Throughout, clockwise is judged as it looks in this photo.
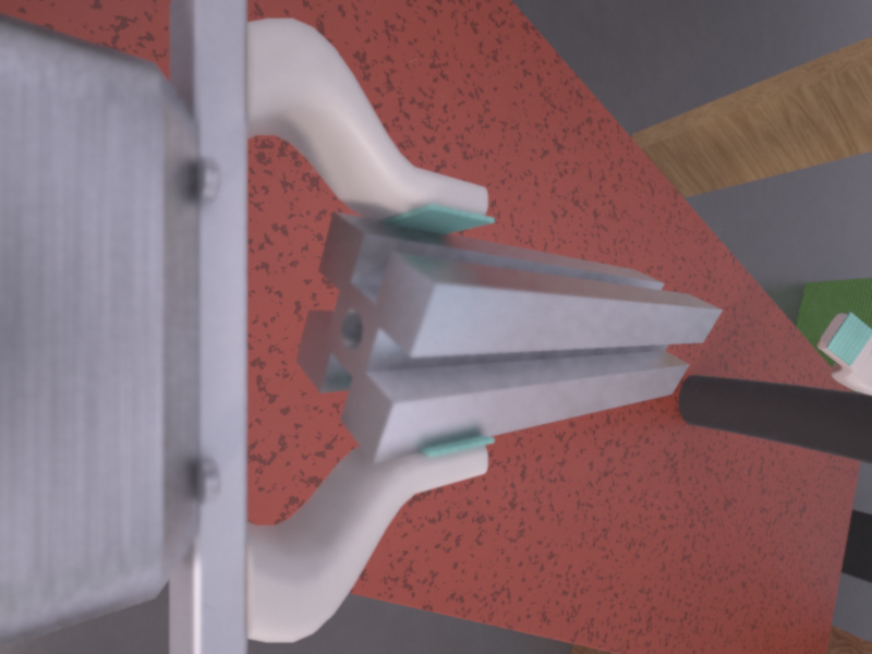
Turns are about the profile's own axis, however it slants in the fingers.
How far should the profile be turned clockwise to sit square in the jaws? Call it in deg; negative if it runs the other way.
-28.6
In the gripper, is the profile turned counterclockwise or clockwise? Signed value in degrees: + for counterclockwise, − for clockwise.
-28.6
